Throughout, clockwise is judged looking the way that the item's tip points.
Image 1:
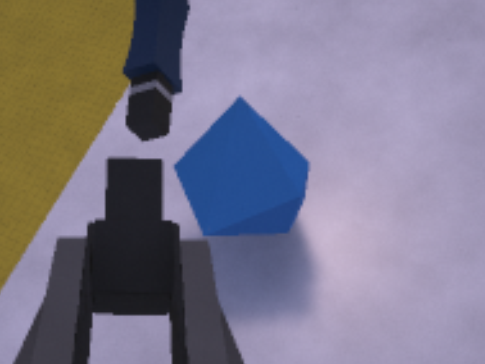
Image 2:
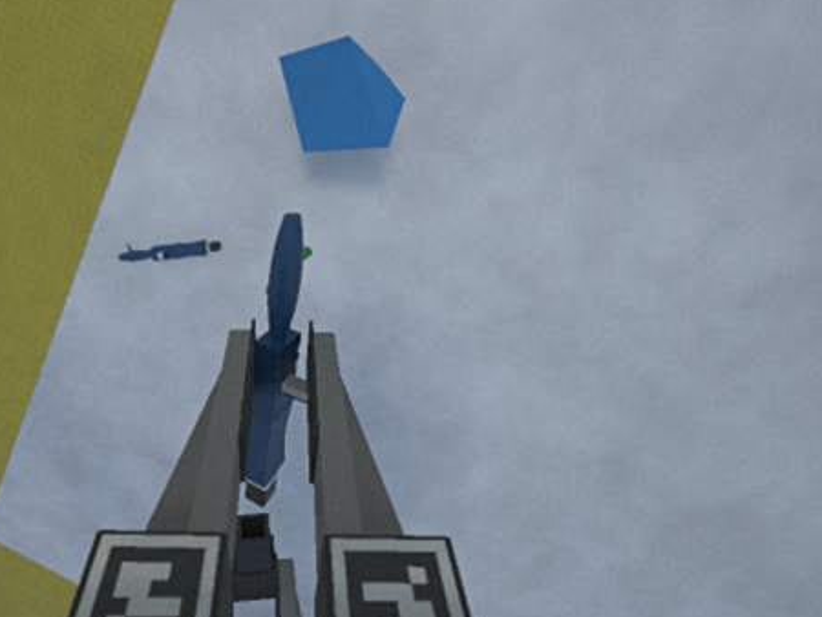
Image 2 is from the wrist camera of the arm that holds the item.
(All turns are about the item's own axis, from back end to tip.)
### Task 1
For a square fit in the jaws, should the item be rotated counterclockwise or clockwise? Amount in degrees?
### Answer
29° counterclockwise

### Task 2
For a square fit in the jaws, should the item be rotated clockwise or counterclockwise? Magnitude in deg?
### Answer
29° counterclockwise
